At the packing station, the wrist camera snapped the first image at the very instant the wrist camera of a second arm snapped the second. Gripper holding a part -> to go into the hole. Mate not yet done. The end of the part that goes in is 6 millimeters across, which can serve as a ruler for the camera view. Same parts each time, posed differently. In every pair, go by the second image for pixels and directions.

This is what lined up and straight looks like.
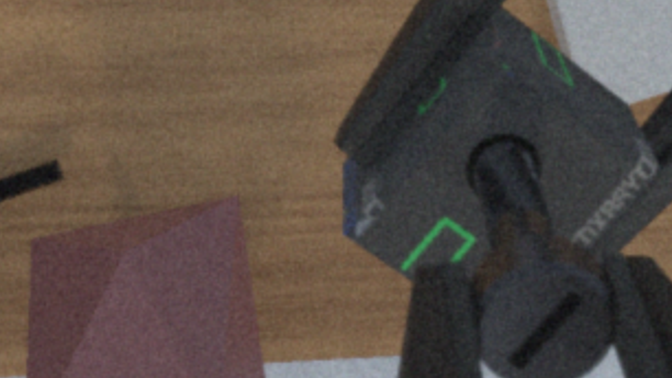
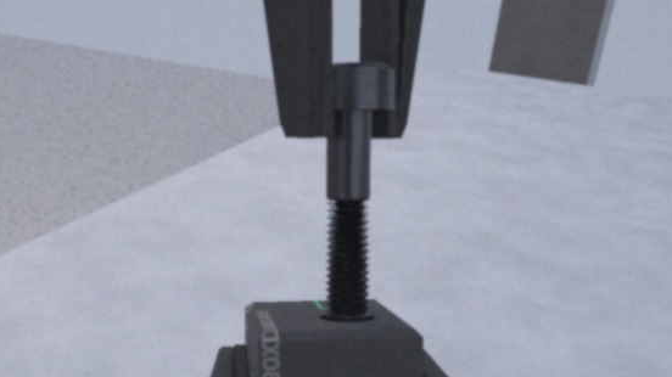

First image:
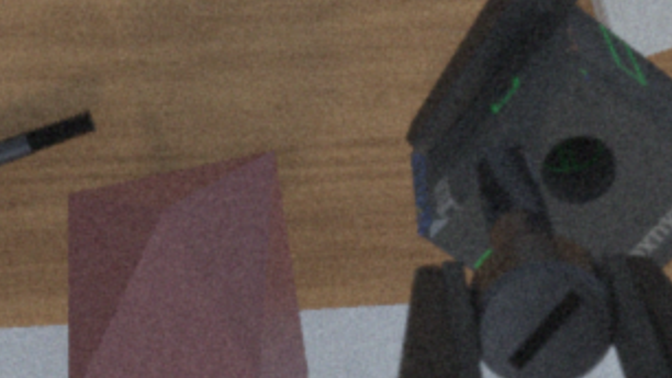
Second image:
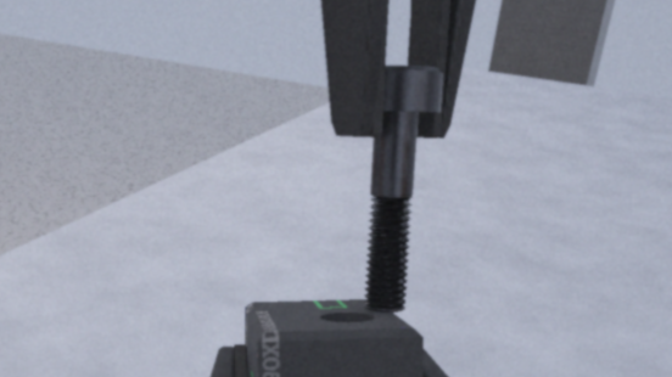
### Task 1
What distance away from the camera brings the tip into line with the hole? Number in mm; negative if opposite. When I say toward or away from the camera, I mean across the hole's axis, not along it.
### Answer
-5
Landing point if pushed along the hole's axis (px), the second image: (384, 310)
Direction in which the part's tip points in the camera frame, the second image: [-0.02, 0.98, 0.22]

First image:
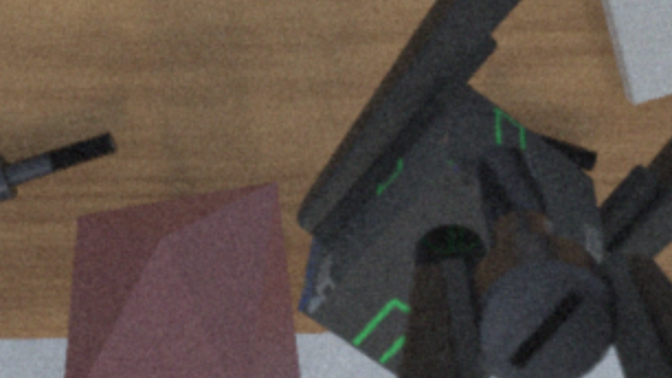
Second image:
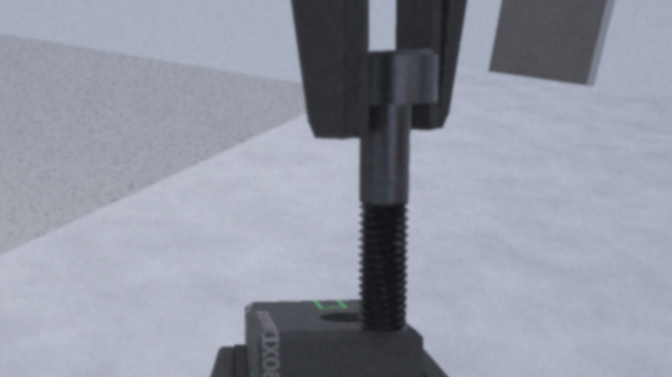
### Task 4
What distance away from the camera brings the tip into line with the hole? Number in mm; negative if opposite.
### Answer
10
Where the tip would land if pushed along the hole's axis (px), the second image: (382, 333)
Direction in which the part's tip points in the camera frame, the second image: [0.03, 0.96, 0.27]
